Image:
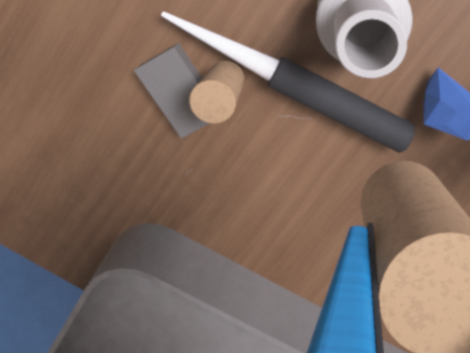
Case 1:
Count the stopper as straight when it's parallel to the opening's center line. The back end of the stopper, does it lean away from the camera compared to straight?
No
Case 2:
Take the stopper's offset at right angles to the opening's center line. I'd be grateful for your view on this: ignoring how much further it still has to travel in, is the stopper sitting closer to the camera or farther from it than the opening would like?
farther
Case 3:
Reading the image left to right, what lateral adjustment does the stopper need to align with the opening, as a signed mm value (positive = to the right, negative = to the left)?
+2.8 mm
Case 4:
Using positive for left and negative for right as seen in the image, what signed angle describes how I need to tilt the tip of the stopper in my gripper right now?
-5°
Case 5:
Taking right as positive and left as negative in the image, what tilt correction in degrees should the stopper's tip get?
5°
